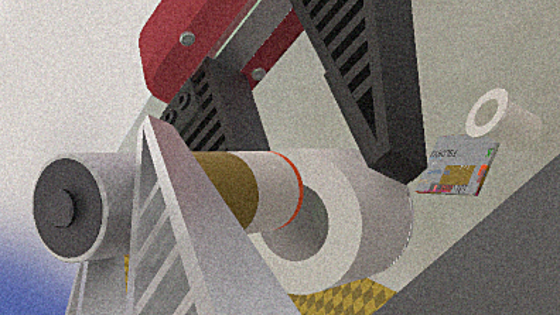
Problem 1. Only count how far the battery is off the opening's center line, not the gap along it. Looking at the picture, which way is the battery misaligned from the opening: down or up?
Up

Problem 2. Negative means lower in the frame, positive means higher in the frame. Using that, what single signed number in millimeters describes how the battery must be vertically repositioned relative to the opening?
-6.5 mm

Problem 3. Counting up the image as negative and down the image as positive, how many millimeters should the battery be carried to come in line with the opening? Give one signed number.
+6.5 mm

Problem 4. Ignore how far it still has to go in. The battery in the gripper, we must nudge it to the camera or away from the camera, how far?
Away from the camera, 8.1 mm.

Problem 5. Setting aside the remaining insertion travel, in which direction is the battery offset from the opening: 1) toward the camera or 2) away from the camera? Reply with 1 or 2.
1
